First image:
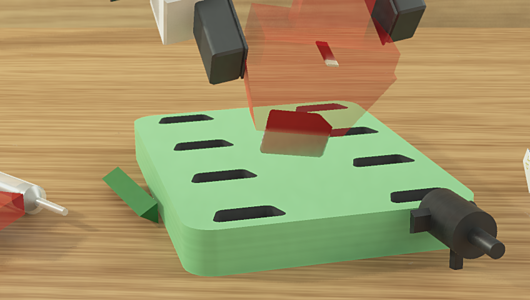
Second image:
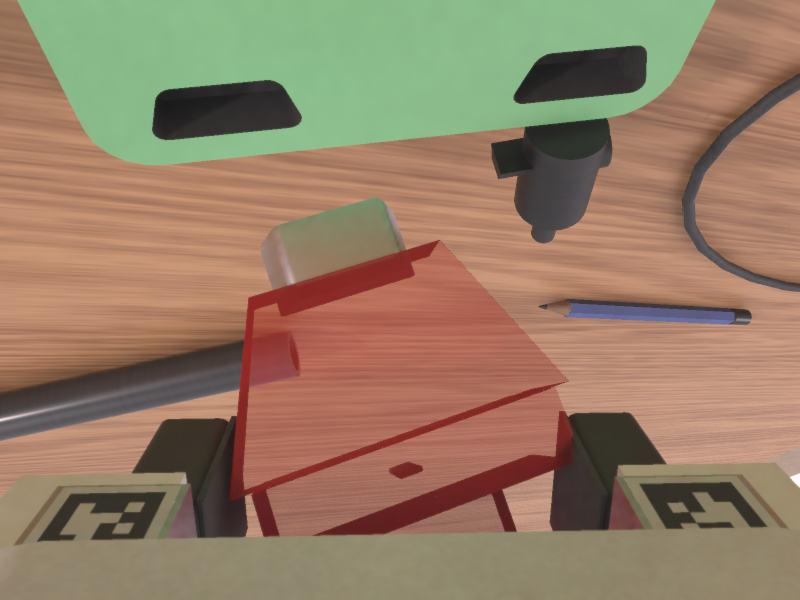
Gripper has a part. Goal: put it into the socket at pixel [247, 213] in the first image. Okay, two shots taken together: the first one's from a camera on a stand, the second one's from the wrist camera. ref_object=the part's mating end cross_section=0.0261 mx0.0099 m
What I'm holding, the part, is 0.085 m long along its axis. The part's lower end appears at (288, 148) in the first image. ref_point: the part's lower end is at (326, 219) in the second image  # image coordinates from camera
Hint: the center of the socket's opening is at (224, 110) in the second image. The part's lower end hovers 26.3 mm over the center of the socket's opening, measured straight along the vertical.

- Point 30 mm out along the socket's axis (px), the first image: (245, 140)
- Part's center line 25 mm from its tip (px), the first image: (305, 94)
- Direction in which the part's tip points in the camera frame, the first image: [-0.23, 0.81, 0.54]
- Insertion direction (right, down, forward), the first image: [0.02, 0.95, 0.30]
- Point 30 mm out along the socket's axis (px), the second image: (233, 236)
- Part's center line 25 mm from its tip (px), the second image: (369, 348)
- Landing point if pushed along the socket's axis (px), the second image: (310, 113)
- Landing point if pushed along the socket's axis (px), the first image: (289, 211)
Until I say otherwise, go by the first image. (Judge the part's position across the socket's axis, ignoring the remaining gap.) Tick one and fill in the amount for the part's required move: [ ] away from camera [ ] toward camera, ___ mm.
Toward camera, 0.9 mm
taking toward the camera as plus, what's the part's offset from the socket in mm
-0.9 mm
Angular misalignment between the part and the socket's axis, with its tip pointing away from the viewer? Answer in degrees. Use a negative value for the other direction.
16.4
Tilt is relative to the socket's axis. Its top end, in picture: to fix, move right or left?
left
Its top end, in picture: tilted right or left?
right
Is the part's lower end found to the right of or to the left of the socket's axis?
Right
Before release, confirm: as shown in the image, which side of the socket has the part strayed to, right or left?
Right
